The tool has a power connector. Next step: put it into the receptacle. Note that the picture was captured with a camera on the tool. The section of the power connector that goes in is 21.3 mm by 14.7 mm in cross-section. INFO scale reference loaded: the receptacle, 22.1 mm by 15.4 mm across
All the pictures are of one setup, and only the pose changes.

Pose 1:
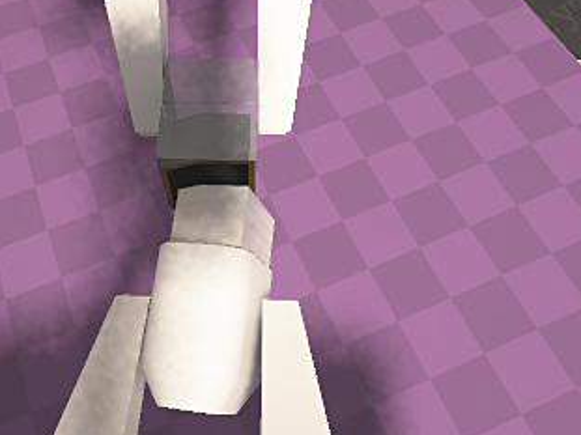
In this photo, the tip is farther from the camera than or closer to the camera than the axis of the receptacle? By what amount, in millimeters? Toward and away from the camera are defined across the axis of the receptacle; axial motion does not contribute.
farther, 0.6 mm

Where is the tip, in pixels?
[226, 202]

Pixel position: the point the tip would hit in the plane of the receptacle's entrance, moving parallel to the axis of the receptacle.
[227, 192]

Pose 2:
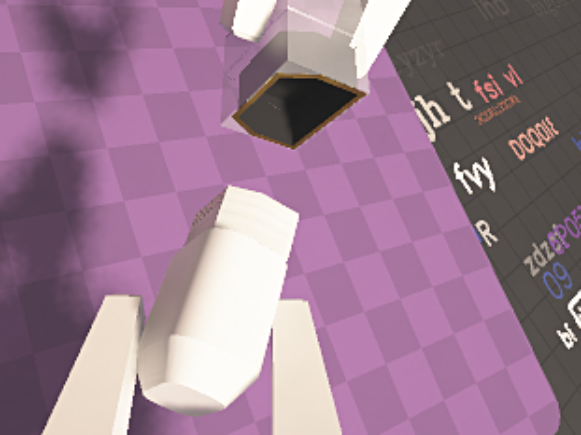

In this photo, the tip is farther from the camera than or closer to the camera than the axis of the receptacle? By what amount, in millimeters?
farther, 15.4 mm

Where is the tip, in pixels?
[242, 216]

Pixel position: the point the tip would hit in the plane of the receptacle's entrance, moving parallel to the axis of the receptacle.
[244, 149]

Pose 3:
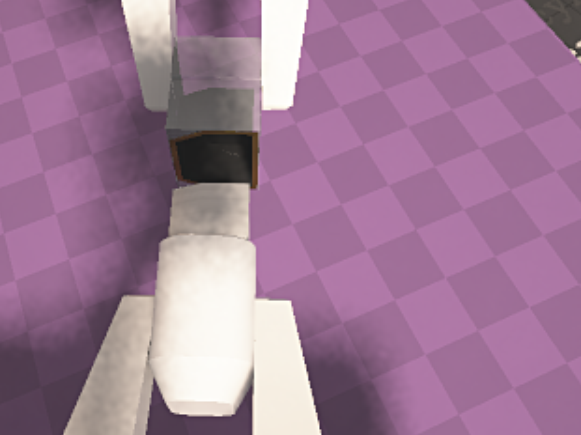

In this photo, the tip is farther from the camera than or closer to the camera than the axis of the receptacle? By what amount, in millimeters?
0.0 mm

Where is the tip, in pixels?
[213, 206]

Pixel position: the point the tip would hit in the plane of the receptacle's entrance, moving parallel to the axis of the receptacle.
[215, 161]
